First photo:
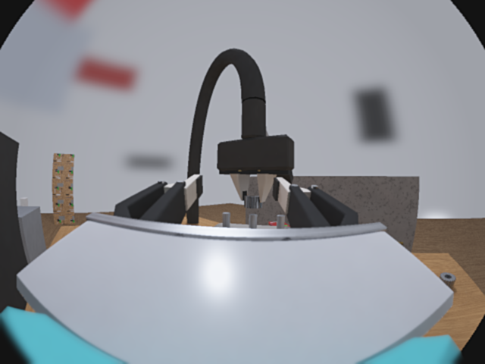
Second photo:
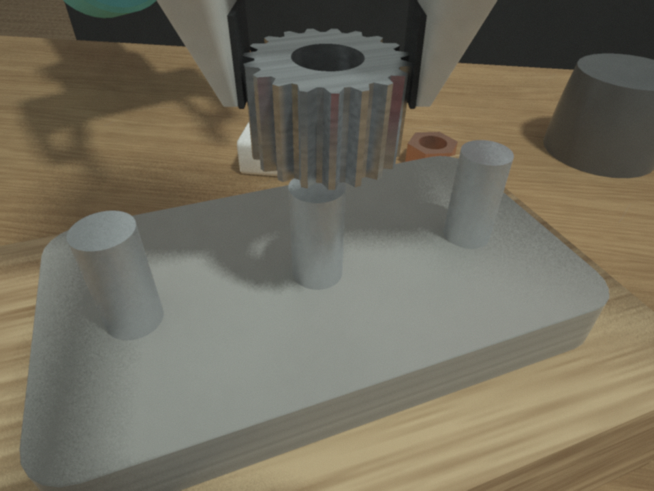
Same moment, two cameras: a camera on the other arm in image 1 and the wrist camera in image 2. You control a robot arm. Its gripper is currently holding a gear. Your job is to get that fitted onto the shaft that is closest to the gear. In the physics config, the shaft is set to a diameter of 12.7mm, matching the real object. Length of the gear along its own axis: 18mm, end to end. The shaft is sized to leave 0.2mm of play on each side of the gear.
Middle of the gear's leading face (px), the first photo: (253, 207)
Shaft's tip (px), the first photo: (253, 214)
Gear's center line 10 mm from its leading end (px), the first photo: (253, 201)
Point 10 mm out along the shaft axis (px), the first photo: (253, 208)
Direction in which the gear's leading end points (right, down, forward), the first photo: [-0.02, 1.00, -0.04]
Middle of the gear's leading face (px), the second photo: (325, 146)
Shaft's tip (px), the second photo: (317, 186)
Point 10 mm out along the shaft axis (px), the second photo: (316, 145)
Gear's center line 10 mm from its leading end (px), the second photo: (326, 99)
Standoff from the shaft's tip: 11 mm
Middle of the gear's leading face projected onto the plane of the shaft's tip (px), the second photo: (325, 192)
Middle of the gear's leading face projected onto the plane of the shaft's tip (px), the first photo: (252, 214)
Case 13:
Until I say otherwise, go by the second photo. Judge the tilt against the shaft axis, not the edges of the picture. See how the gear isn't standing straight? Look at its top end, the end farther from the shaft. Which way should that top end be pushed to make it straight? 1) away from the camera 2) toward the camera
1
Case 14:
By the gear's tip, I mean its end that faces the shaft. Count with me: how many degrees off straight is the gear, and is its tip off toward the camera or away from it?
2 degrees, away from the camera.
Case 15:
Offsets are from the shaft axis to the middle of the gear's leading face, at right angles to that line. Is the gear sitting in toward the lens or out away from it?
in
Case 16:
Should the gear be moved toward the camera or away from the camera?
away from the camera
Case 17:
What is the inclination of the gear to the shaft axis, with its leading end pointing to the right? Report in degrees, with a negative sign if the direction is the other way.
-1
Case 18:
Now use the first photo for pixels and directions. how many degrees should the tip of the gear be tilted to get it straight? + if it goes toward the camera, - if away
-2°
